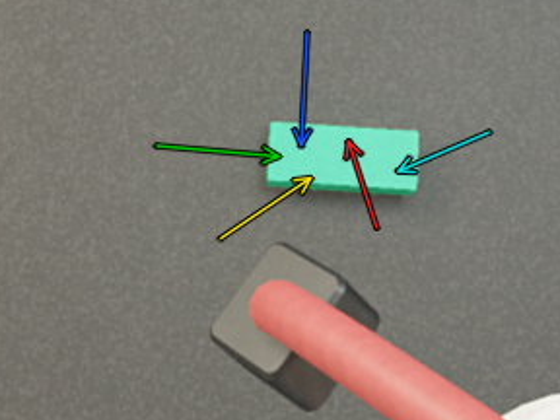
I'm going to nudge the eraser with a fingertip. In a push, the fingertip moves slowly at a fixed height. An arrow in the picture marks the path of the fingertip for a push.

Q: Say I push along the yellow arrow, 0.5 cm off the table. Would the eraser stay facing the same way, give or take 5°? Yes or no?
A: No
